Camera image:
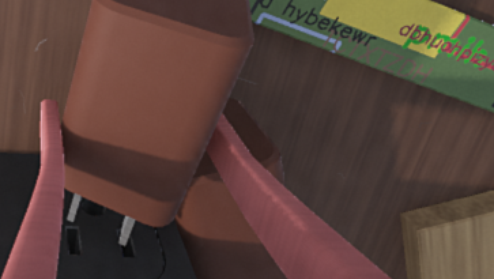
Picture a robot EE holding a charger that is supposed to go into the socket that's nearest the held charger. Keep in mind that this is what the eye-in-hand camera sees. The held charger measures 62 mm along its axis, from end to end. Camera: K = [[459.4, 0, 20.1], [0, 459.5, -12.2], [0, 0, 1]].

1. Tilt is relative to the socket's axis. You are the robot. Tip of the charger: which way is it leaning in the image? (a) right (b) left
b
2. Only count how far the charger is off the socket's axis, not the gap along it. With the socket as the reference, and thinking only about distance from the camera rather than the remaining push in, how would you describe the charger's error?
Further from the camera than the target
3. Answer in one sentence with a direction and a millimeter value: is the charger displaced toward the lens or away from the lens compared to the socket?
It is displaced 1.5 mm away from the lens.
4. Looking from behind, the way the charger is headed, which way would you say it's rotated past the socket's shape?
Clockwise.
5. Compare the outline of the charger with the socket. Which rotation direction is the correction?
Counterclockwise
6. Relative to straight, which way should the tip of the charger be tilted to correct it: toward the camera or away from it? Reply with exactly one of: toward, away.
toward
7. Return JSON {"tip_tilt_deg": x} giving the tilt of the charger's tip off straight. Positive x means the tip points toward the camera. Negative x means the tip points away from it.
{"tip_tilt_deg": -6.1}
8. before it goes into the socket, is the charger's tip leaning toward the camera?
no
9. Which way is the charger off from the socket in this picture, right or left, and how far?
Right, 0.9 mm
